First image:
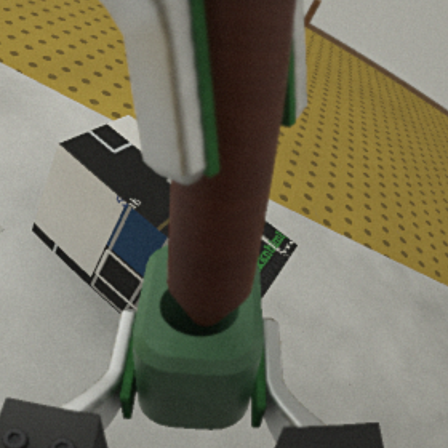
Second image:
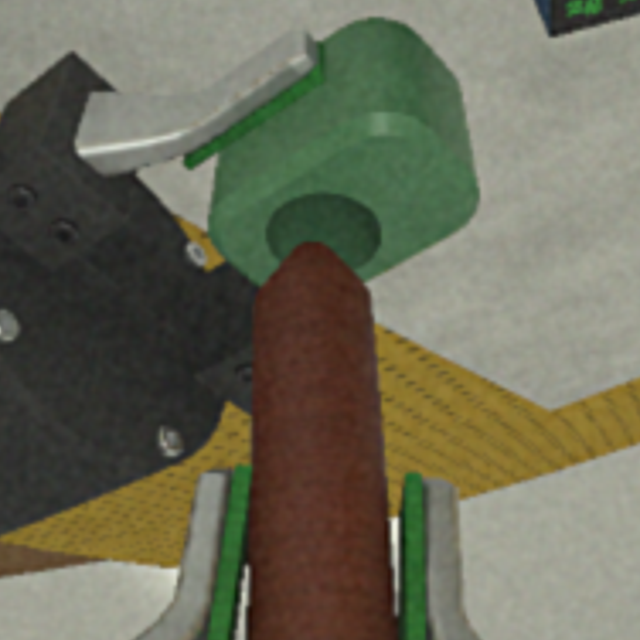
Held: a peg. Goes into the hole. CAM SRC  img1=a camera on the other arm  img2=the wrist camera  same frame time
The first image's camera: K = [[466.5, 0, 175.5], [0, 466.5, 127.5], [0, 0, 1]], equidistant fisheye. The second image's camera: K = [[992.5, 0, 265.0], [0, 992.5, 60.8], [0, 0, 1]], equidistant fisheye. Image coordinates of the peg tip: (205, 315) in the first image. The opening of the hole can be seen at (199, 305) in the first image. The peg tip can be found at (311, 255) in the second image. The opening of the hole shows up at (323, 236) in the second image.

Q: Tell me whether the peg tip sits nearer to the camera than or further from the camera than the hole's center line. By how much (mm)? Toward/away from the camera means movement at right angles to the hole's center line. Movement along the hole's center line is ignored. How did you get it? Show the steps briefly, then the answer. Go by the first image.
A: The first image: leading end at (205, 315), hole at (199, 305)
The second image: leading end at (311, 255), hole at (323, 236)
Let g be the gap along the axis, d the offset away from the first image's camera, and s the offset to the right in the first image
s ≈ 1.2 mm
In the first image it looks -1.7 mm out along the axis: 0.66 g + 0.75 d - 0.01 s = -1.7
In the second image it looks 2.5 mm out along the axis: 0.69 g - 0.45 d + 0.56 s = 2.5
Solving: g = 0.8 mm, d = -2.9 mm
Answer: Nearer, 2.9 mm
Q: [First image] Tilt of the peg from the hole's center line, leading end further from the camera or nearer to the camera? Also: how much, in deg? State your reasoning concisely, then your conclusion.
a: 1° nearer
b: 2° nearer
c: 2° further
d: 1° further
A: If it were straight, the peg would be seen about 40° from end-on
It's seen about 42° from end-on
Its rear end leans 42 - 40 = 2° further from the camera, so its leading end points nearer to the camera
Answer: b
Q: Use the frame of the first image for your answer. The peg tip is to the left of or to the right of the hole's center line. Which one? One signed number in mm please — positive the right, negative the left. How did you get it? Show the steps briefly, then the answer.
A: Leading end at (205, 315), hole at (199, 305)
Gap along the axis ≈ 0.7 mm
Pushed straight in, it lands at (205, 317)
Its miss has a component of 6.6 px to the right
Scale that way ≈ 5.37 px/mm
Offset = 6.6 / 5.37 = 1.2 mm
Answer: 1.2
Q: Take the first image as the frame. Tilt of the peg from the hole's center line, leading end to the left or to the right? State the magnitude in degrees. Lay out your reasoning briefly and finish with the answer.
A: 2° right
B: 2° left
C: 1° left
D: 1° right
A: Leading end at (205, 315)
50 mm back along its center line: (234, 42)
If it were straight, that would be at (223, 45)
The difference has a component of 10.9 px to the right
At about 7.84 px/mm, that's 10.9 / 7.84 = 1.4 mm
Its rear end leans asin(1.4 / 50) = 2° that way, so its leading end points to the left
Answer: B
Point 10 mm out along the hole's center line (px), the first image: (202, 268)
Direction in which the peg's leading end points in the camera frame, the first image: [-0.04, 0.90, 0.43]
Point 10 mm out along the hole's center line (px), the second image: (322, 292)
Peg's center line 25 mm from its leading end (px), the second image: (316, 409)
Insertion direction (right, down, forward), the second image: [0.05, -0.55, 0.83]
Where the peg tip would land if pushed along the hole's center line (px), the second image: (312, 251)
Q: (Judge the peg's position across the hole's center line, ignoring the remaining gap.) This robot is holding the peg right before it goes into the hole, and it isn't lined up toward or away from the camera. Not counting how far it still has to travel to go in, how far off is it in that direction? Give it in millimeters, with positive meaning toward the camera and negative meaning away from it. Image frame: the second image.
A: -2.8 mm
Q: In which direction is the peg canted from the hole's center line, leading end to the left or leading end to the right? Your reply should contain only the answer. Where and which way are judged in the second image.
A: Left
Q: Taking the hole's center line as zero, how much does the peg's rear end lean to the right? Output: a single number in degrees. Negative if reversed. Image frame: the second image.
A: 2
